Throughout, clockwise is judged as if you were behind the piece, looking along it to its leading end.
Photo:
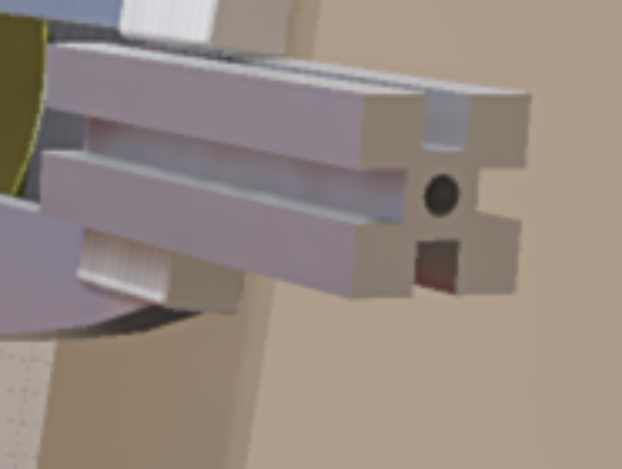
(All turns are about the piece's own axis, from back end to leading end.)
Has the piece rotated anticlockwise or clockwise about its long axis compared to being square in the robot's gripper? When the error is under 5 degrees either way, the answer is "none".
clockwise
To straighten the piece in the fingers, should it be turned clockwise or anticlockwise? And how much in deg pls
anticlockwise, 8 degrees
